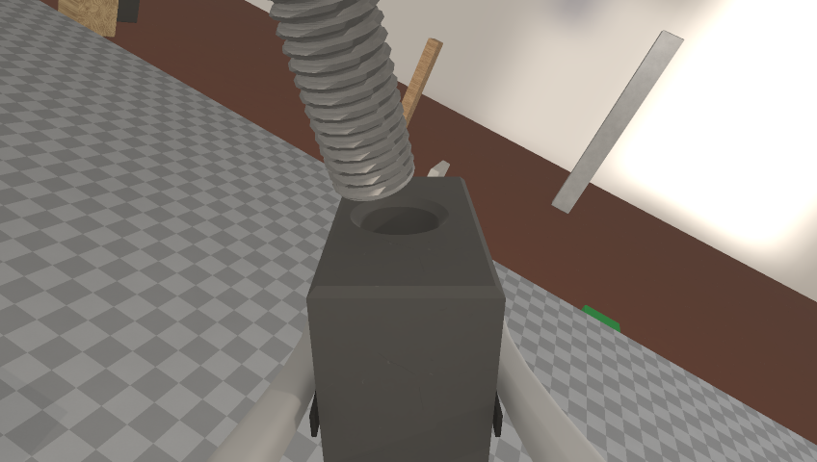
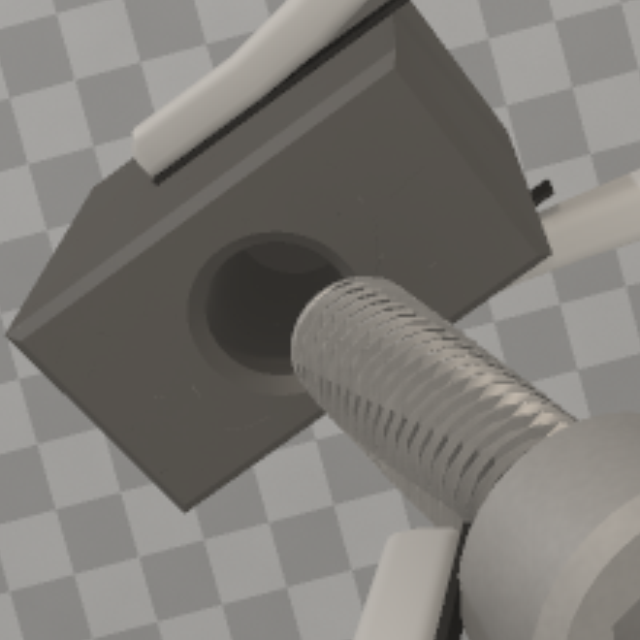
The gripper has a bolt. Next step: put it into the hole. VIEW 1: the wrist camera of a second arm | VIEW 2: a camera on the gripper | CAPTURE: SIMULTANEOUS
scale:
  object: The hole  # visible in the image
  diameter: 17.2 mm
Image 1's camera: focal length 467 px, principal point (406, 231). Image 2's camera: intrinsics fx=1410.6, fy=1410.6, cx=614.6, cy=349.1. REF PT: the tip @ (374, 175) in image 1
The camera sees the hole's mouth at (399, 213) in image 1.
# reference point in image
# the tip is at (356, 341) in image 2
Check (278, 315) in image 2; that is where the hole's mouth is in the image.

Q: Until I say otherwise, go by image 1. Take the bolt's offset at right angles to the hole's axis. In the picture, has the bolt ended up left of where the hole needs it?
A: Yes

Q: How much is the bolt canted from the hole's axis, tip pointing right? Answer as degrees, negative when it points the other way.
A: +11

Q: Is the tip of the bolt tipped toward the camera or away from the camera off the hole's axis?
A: Away

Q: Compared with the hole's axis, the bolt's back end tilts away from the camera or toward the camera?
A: Toward

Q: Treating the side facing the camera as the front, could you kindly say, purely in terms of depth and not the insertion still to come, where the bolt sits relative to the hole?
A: In front of it

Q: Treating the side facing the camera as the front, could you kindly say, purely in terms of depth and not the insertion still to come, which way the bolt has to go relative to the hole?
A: Toward the back
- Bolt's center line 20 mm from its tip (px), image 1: (345, 75)
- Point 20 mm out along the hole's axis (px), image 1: (398, 118)
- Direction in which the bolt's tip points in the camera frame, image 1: [0.18, 0.71, 0.68]
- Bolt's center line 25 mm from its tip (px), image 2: (448, 422)
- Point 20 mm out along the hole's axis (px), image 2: (268, 385)
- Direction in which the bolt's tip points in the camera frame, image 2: [-0.51, -0.32, 0.80]
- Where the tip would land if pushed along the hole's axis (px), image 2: (356, 305)
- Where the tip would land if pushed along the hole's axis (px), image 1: (376, 229)

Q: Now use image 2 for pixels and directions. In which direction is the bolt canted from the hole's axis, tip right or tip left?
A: Left

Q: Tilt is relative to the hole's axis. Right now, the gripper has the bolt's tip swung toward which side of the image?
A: Left

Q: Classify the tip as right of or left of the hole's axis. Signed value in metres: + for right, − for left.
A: +0.0089
